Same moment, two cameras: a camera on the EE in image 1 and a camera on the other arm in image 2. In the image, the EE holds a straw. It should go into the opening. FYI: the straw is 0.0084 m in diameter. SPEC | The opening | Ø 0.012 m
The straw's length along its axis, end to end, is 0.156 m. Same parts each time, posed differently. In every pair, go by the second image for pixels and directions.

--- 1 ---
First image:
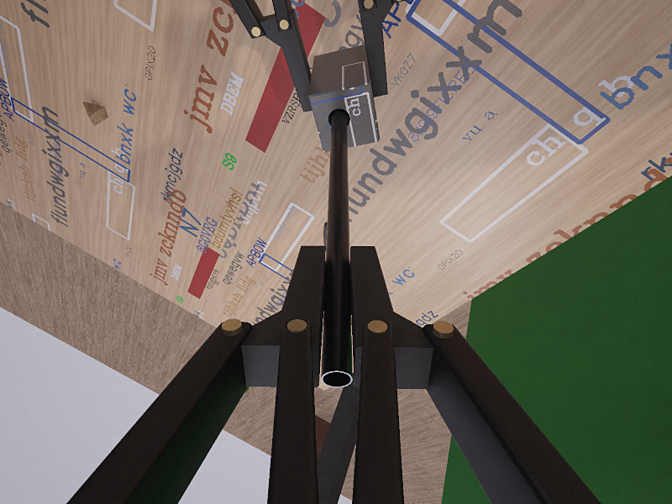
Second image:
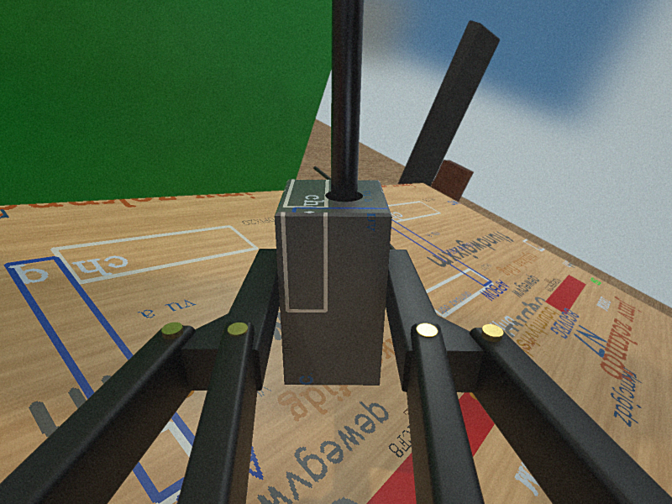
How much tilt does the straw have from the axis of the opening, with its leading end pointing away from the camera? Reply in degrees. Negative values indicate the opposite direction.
0

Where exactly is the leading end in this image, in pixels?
(344, 195)

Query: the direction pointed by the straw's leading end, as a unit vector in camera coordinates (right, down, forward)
[-0.01, 0.90, 0.43]

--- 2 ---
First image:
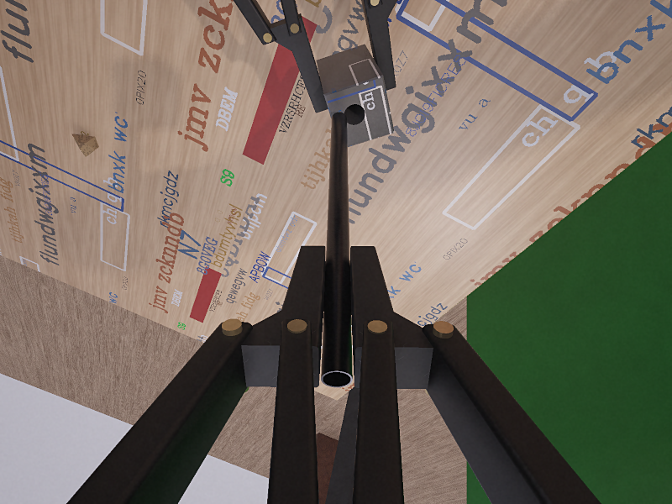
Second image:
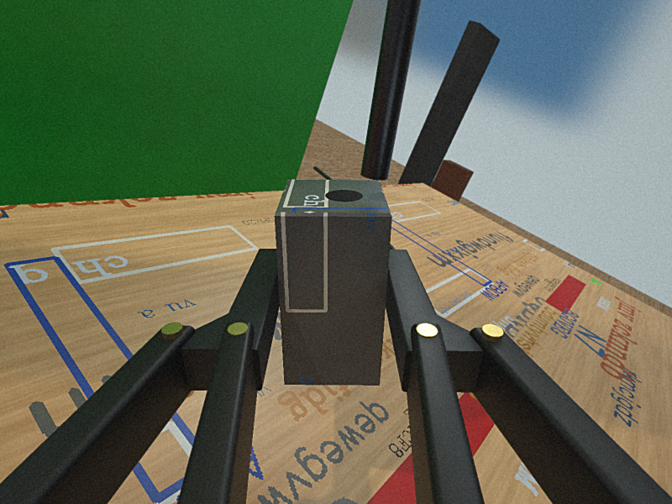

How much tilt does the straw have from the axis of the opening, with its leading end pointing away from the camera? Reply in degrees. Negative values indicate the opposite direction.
-1

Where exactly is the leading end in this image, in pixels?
(374, 176)

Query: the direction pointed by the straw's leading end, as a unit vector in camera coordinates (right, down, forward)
[-0.12, 0.90, 0.42]

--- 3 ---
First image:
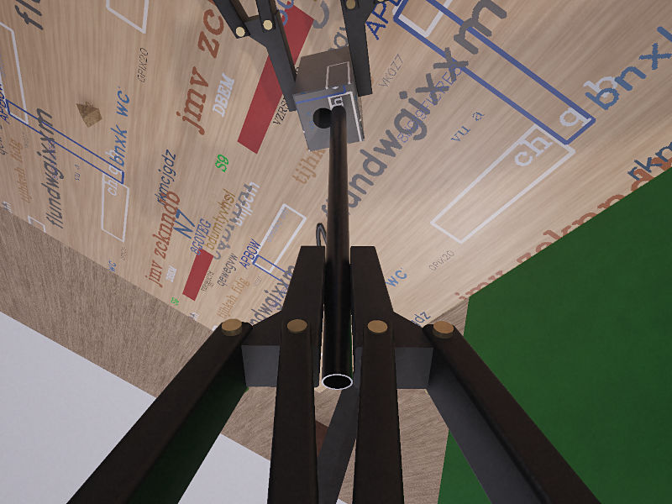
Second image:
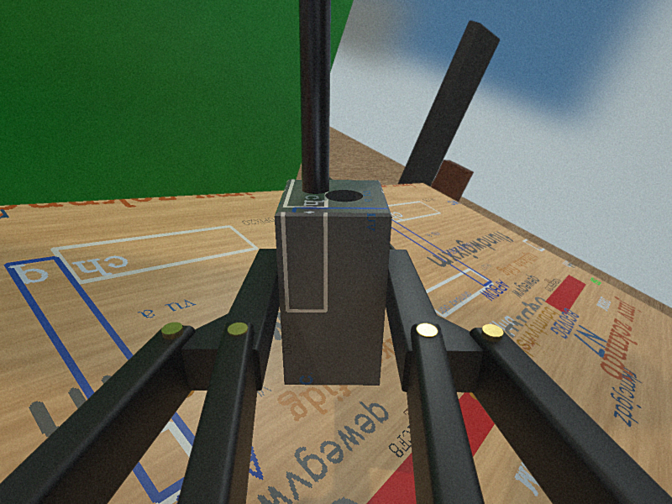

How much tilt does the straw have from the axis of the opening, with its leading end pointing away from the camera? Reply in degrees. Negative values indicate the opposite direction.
-2

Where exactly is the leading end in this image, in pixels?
(315, 190)

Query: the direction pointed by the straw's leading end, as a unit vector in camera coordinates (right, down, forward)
[-0.01, 0.92, 0.40]

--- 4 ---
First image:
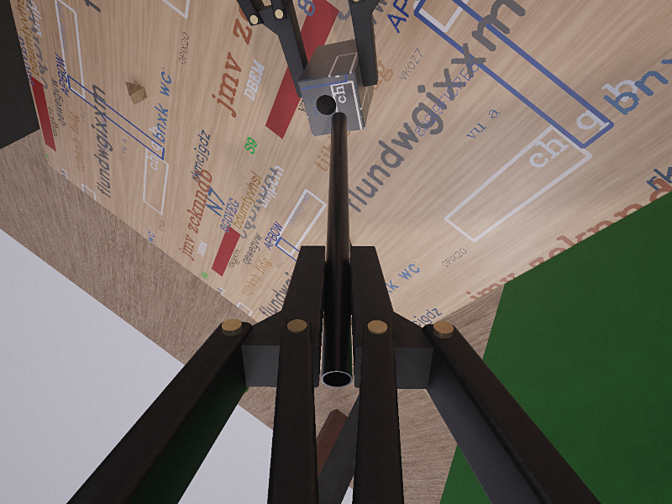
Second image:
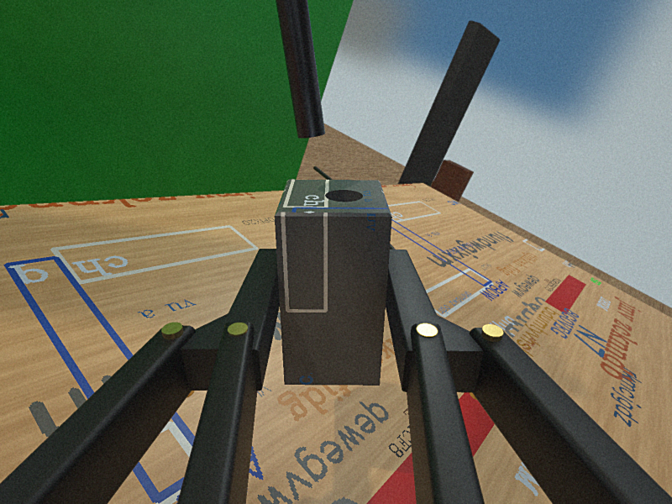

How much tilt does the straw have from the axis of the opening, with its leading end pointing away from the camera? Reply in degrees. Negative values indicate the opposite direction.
-2

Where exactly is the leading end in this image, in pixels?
(311, 135)

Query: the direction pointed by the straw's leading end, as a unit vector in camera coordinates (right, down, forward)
[0.13, 0.90, 0.41]

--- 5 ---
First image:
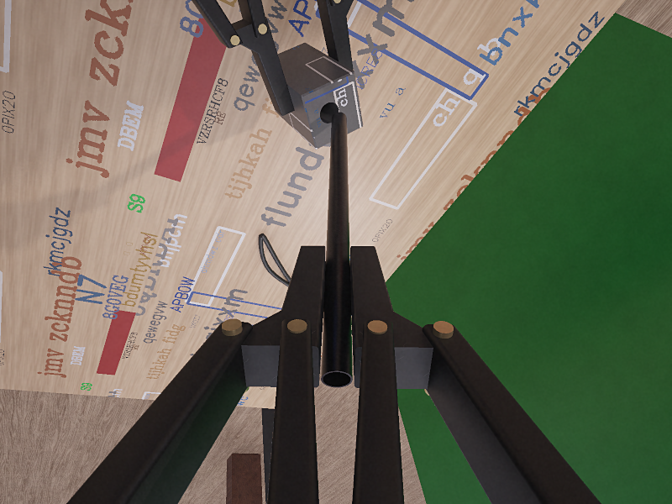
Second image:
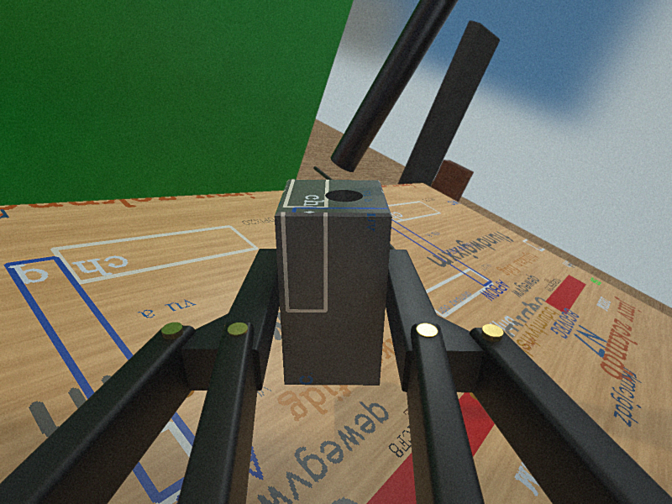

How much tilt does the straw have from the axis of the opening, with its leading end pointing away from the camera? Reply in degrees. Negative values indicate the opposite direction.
+5

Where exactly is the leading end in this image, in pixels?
(342, 164)

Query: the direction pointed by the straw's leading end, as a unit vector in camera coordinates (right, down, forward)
[-0.48, 0.75, 0.46]
